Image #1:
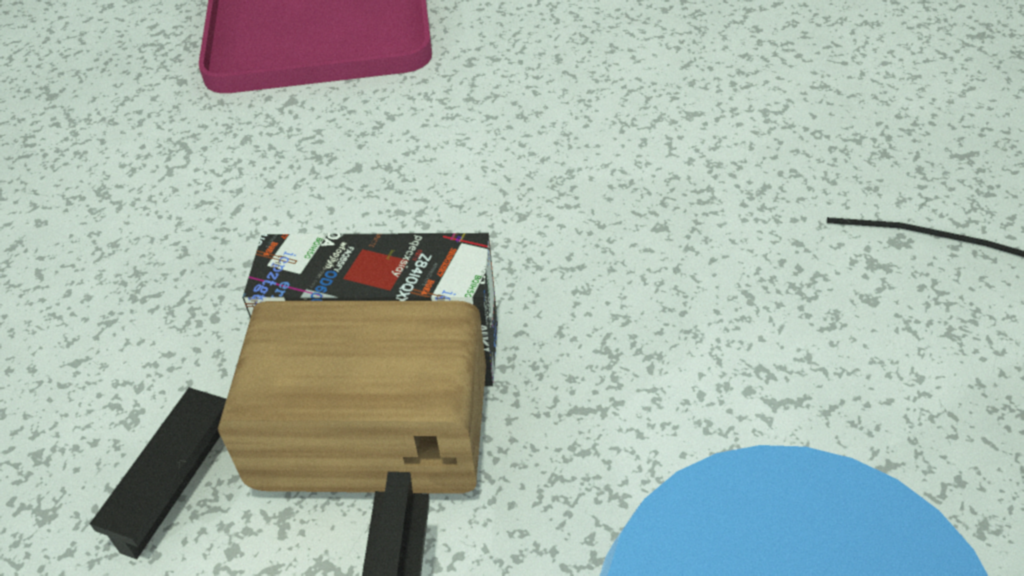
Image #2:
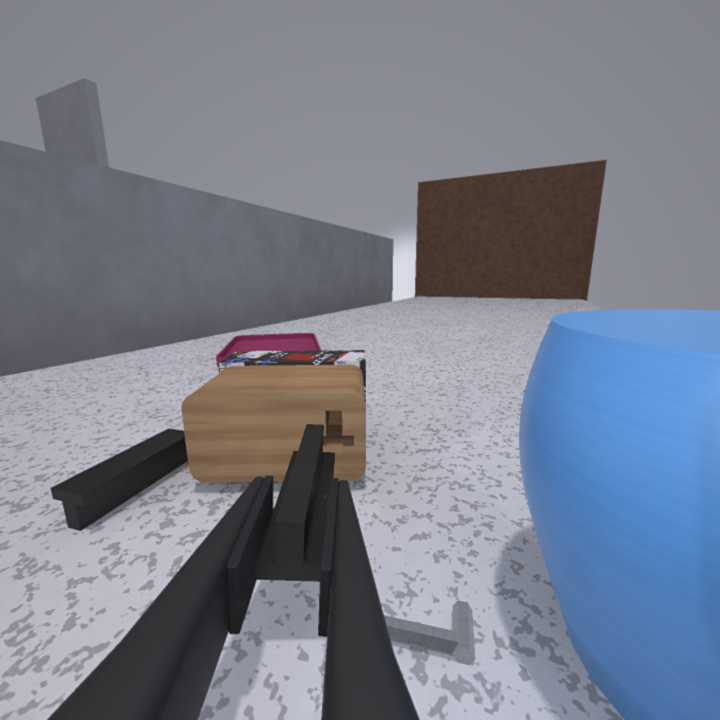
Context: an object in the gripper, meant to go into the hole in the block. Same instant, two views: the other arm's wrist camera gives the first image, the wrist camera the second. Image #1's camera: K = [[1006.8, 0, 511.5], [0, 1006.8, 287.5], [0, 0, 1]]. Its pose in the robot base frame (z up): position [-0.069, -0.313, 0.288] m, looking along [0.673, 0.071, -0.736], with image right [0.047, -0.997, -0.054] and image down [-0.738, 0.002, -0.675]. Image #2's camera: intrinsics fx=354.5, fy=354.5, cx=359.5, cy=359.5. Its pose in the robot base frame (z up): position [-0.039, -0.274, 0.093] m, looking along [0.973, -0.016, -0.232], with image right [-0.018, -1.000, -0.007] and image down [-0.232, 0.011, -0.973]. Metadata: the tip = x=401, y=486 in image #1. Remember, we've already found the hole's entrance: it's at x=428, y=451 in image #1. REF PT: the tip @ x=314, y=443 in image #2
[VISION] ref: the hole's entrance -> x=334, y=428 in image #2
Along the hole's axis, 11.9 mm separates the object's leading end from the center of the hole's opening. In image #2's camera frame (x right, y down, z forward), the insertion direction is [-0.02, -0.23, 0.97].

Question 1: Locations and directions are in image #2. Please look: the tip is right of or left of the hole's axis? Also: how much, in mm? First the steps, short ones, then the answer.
Tip at x=314, y=443, hole at x=334, y=428
Gap along the axis ≈ 11.9 mm
Pushed straight in, it lands at x=317, y=430
Its miss has a component of 15.9 px left
Scale that way ≈ 2.38 px/mm
Offset = 15.9 / 2.38 = 6.7 mm
=> 6.7 mm left

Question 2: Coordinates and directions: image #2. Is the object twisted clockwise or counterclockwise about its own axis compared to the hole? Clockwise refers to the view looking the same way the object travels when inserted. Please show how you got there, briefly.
Across its tip, its midline runs from x=293, y=442 to x=335, y=444
Matched to the hole, that would run from x=293, y=444 to x=335, y=443
So it's rolled about 4° clockwise
=> clockwise

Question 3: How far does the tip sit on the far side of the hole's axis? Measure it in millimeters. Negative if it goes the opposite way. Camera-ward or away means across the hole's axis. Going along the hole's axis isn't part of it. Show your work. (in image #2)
Image #2: tip at x=314, y=443, hole at x=334, y=428
Image #1: tip at x=401, y=486, hole at x=428, y=451
Let g be the gap along the axis, d the offset away from image #2's camera, and s the offset to the right in image #2
s ≈ -6.7 mm
In image #2 it looks 6.5 mm out along the axis: 0.42 g + 0.91 d + 0.05 s = 6.5
In image #1 it looks 11.1 mm out along the axis: 0.84 g + 0.54 d + 0.01 s = 11.1
Solving: g = 12.0 mm, d = 2.0 mm
=> 2.0
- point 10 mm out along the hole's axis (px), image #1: x=424, y=479
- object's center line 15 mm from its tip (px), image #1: x=394, y=531
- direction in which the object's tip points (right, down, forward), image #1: [0.05, -0.74, 0.67]
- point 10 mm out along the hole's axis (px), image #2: x=332, y=439
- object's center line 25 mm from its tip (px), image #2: x=306, y=479
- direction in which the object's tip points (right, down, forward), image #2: [-0.02, -0.23, 0.97]
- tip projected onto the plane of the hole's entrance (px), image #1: x=405, y=452

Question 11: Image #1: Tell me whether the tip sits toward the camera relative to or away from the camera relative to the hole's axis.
away
